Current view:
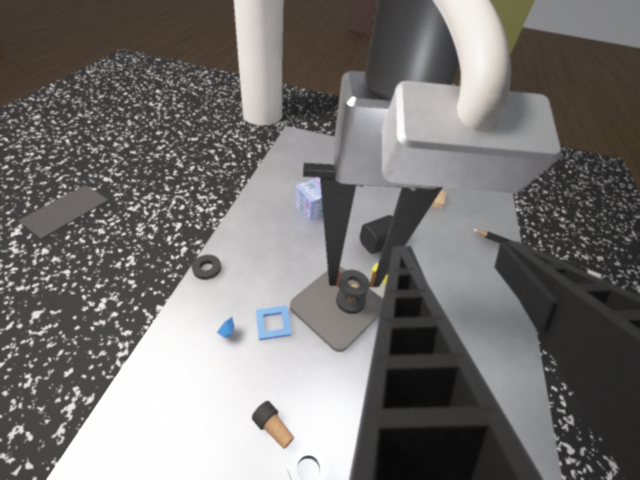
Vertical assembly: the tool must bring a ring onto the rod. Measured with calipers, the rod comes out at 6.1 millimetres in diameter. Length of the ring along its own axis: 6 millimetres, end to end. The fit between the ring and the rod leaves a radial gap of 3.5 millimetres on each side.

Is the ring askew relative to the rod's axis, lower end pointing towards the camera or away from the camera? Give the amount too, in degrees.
4° towards
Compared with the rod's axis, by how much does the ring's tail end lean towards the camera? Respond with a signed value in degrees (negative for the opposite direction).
-4
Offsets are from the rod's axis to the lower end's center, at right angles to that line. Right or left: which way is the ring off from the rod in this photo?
It's off to the left.
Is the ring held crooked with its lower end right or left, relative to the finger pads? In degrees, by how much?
Can't tell exactly from this view: somewhere between 38° left and 1° left. A closer look or another angle would help.
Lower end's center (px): [352, 285]
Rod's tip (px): [354, 286]
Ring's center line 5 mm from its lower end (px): [354, 282]
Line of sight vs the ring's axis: 41°
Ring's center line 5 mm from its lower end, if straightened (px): [353, 282]
